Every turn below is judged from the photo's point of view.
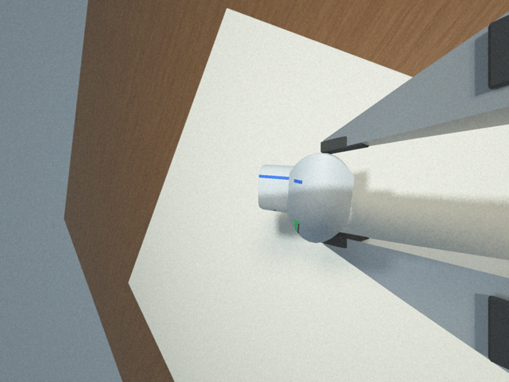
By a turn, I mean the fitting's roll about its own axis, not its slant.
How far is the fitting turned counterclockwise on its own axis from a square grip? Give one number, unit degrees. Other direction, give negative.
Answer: 11
